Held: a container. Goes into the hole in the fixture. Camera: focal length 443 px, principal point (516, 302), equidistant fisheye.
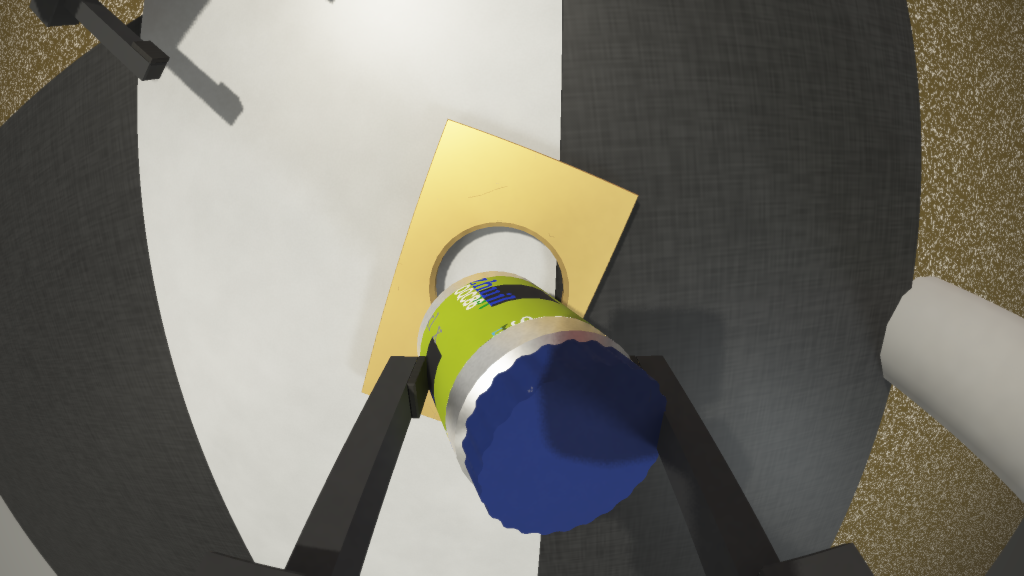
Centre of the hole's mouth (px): (498, 292)
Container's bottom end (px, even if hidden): (487, 339)
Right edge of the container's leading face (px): (546, 339)
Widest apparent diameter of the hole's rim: 130 px
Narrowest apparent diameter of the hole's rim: 124 px
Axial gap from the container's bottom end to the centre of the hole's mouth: 32.9 mm
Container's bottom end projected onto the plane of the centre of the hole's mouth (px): (492, 307)
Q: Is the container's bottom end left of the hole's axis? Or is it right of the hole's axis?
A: Left
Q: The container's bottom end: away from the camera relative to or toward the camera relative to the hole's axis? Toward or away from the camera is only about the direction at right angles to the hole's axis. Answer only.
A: Away
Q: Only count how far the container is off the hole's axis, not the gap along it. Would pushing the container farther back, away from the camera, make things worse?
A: Yes
